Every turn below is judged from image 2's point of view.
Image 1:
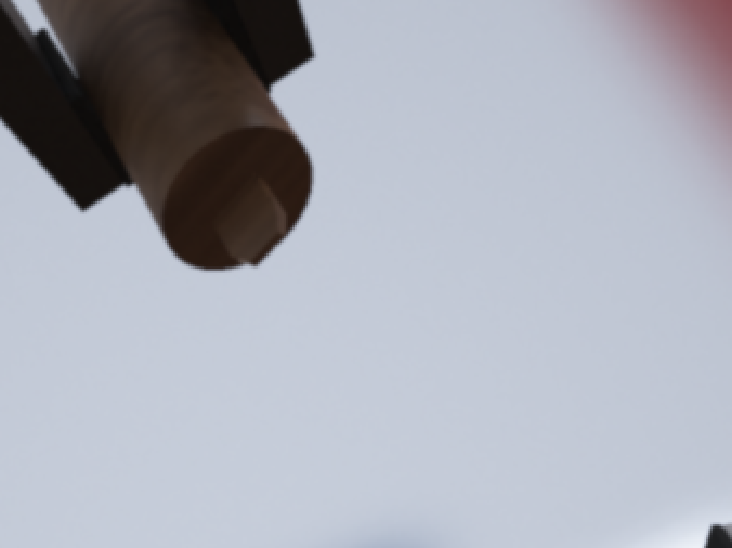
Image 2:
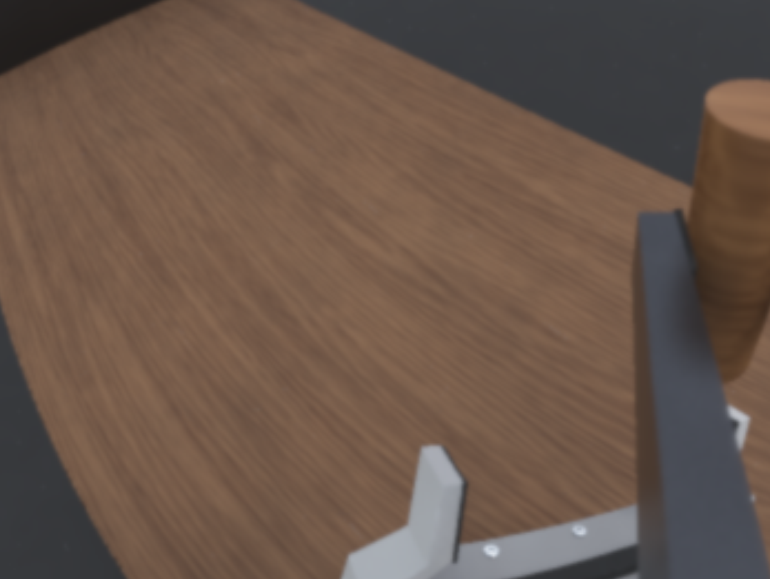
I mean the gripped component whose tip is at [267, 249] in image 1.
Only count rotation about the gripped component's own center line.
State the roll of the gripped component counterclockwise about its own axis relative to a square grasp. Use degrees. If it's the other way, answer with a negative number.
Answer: -19.5
